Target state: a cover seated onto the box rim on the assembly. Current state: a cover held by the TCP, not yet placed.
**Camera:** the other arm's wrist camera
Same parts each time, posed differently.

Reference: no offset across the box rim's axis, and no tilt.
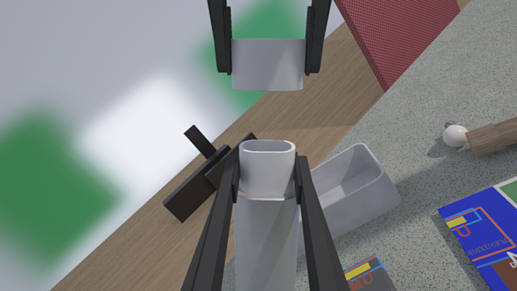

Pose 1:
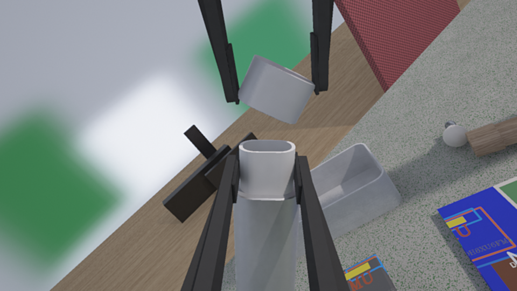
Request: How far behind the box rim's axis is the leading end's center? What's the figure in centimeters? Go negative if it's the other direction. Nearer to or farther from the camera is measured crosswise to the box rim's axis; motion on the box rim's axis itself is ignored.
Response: 0.73

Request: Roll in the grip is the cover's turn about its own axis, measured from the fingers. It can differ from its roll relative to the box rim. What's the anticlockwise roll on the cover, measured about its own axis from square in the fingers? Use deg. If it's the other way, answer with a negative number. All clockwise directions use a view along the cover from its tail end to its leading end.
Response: 0

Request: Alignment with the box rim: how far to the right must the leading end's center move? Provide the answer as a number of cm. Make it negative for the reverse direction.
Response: 0.05

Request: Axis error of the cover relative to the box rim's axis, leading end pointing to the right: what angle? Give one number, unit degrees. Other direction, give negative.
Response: -25

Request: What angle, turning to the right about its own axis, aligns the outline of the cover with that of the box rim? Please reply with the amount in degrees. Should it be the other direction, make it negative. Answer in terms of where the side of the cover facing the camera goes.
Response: 0
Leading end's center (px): (266, 108)

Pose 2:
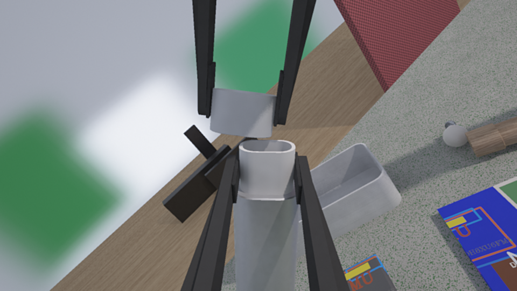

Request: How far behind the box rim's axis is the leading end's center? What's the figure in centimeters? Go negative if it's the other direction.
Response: 1.04

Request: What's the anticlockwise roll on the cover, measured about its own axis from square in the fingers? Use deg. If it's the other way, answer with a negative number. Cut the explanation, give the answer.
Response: 0

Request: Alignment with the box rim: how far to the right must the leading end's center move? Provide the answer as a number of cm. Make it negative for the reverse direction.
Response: 1.32

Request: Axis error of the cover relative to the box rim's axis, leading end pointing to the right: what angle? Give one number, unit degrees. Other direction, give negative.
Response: -7

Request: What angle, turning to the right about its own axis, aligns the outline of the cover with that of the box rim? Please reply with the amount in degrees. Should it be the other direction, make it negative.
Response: 0
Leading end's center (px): (240, 132)

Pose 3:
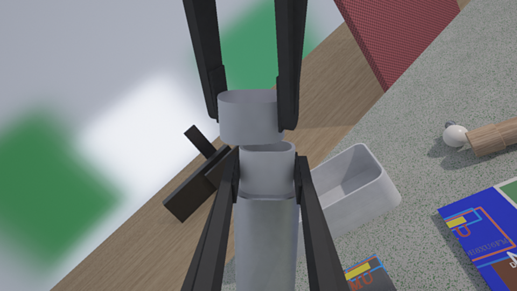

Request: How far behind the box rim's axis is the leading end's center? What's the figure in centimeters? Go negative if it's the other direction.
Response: 0.43

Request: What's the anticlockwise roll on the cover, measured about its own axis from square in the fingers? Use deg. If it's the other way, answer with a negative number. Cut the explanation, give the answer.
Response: 31

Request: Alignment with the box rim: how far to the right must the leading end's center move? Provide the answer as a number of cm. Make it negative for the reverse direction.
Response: 0.74

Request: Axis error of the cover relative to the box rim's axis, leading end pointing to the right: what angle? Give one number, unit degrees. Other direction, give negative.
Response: 0

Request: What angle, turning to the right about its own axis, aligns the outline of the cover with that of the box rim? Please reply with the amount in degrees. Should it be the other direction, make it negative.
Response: -8
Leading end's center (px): (252, 135)

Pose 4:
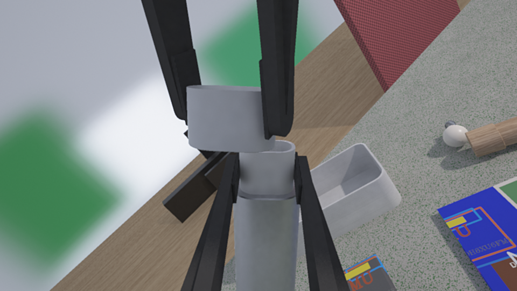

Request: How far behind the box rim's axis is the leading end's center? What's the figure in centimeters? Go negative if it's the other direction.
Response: -3.07

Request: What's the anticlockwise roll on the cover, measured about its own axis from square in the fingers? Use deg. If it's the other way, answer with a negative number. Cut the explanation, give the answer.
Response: 23

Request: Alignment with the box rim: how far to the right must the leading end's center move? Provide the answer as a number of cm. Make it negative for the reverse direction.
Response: 1.47

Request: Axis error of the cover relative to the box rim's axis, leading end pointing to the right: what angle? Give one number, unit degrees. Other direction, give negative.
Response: -2

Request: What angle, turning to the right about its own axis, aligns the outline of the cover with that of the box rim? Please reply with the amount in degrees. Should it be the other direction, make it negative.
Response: 2
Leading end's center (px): (232, 143)

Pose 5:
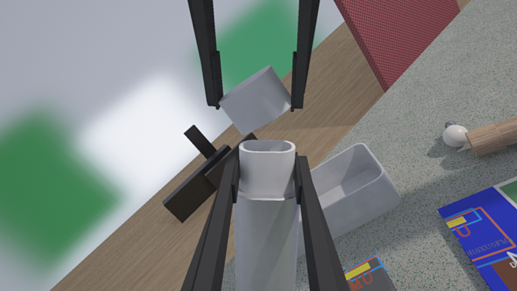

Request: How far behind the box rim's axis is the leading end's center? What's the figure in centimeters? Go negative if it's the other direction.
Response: 1.11

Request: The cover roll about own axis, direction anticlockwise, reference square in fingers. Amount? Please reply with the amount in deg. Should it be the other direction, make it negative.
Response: -8

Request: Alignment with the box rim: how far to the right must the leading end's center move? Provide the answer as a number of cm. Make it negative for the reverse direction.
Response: 0.03

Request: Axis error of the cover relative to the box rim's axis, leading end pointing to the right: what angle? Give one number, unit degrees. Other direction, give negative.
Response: 34

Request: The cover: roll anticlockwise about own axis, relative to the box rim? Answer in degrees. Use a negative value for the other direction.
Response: -14
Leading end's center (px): (266, 117)
